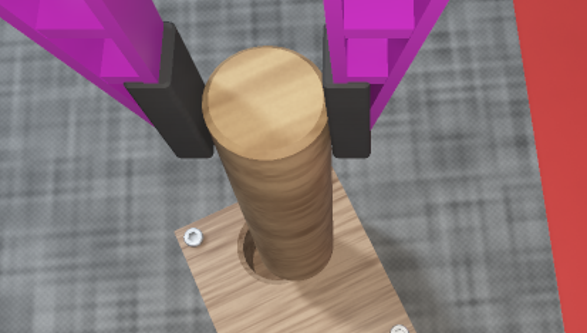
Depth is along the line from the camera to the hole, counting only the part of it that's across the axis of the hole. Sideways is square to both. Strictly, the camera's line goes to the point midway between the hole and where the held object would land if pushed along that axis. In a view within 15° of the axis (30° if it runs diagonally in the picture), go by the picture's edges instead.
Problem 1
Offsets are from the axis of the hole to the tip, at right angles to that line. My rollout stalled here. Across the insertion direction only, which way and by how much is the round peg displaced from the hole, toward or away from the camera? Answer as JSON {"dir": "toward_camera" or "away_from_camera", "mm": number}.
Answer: {"dir": "toward_camera", "mm": 6.8}

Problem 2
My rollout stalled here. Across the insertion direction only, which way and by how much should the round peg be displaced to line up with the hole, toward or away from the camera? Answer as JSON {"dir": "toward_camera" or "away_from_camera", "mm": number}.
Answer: {"dir": "away_from_camera", "mm": 6.8}

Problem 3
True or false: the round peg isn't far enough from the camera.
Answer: True

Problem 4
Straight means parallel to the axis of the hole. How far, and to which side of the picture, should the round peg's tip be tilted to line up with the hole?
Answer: 4° to the right

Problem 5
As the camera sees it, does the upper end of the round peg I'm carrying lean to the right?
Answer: Yes

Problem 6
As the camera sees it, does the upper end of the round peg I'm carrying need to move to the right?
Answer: No

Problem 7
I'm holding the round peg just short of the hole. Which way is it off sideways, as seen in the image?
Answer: Right.

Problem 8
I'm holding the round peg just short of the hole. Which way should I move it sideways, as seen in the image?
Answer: Left.

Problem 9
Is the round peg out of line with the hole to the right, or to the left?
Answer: right
